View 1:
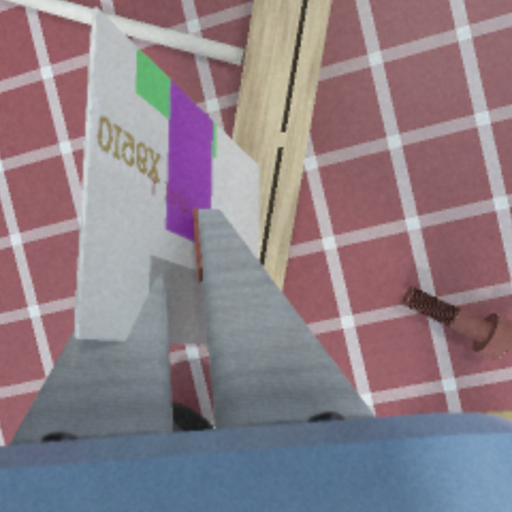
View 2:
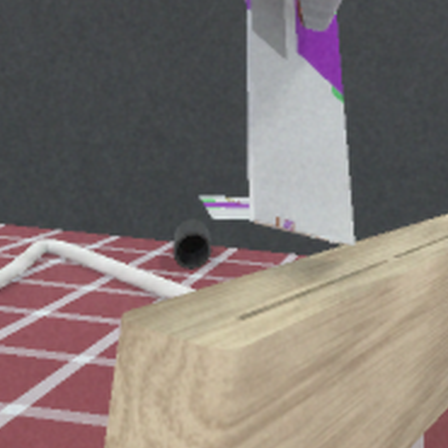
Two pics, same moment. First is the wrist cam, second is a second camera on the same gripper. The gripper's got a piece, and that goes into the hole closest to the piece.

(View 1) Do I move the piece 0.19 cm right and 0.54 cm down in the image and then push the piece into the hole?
Not yet. That move goes the wrong way. Swing the piece's back end 15 degrees right and 13 degrees down in the image, pivoting on its tip. Turn it 12 degrees clockwise, as seen from its back end. Shift the piece 0.19 cm right and 0.54 cm up in the image. Then push it straight in.
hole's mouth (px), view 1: [266, 235]
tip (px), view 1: [257, 255]
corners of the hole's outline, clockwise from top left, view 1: [277, 149], [283, 149], [254, 319], [249, 318]
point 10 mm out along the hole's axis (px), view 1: [264, 236]
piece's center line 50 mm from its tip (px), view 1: [184, 216]
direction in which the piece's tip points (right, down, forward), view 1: [0.41, 0.15, 0.90]
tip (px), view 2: [312, 236]
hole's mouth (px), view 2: [327, 284]
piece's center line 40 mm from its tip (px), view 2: [302, 45]
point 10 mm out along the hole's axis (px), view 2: [332, 231]
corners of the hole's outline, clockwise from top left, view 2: [237, 316], [382, 260], [388, 261], [245, 319]
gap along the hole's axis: 0.97 cm
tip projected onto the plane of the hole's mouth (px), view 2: [307, 289]
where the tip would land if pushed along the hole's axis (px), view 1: [259, 253]
